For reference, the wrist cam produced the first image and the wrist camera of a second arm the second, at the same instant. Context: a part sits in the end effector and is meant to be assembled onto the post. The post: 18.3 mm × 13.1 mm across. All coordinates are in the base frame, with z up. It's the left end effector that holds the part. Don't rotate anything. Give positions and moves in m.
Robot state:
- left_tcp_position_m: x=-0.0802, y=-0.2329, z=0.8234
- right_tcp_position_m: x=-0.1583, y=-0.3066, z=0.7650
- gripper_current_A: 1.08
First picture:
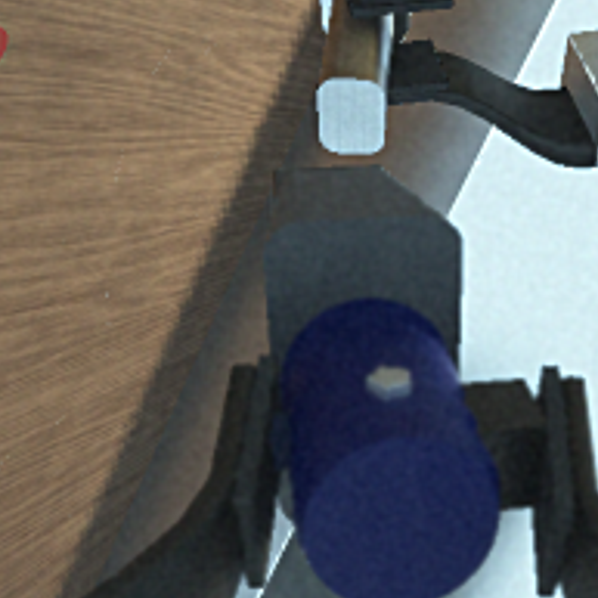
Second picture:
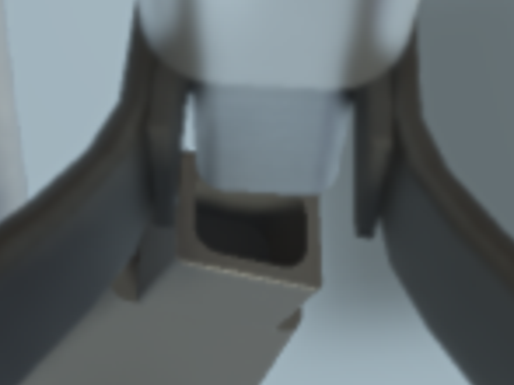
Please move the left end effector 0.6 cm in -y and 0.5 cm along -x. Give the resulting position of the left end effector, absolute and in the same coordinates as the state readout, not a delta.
x=-0.0852, y=-0.2389, z=0.8234
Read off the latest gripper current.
1.08 A
